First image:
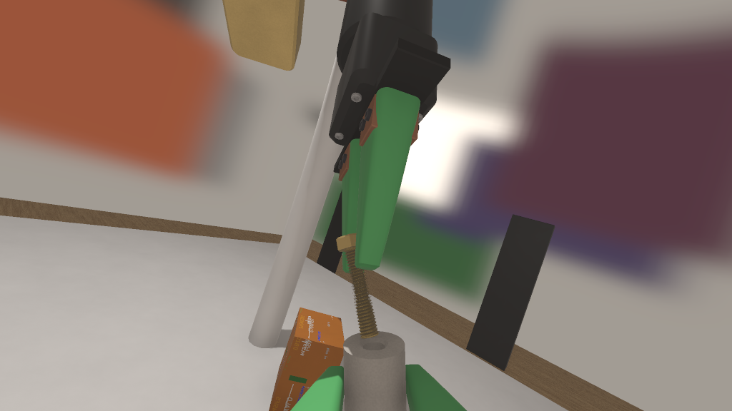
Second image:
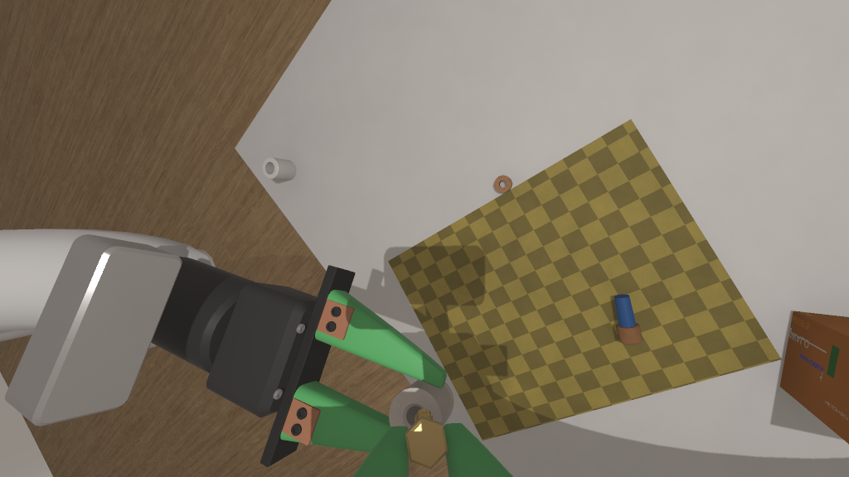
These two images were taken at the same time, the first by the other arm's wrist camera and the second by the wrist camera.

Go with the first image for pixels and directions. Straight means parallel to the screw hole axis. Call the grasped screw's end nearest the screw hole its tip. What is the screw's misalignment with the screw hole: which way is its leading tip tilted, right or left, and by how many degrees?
Right, 11 degrees

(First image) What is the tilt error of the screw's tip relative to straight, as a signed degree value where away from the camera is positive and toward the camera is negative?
-13°

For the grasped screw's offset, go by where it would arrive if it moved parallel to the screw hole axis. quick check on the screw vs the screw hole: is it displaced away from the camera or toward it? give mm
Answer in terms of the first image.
away from the camera, 4 mm

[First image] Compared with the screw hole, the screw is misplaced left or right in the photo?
Left

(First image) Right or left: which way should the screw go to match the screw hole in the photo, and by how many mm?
Right, 2 mm
